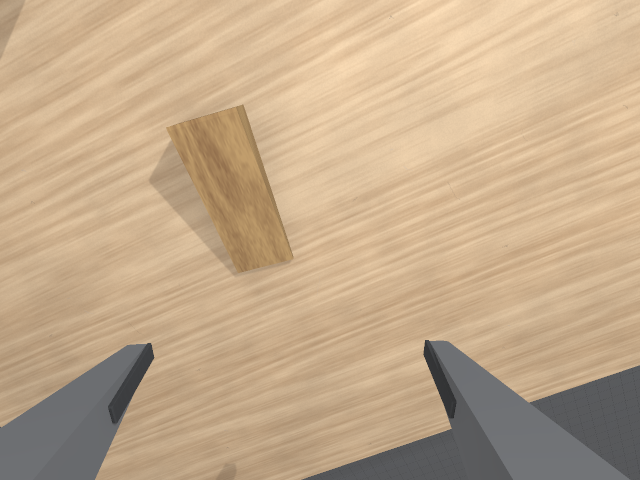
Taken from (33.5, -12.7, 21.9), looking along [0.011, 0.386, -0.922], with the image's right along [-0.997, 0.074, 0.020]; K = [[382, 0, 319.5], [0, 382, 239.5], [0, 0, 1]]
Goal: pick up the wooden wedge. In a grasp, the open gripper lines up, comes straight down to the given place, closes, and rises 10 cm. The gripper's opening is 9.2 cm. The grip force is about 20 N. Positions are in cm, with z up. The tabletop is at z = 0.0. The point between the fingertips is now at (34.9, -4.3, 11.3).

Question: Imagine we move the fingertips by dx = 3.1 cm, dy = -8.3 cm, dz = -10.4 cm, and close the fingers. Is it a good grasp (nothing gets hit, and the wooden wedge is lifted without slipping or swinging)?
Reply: No.
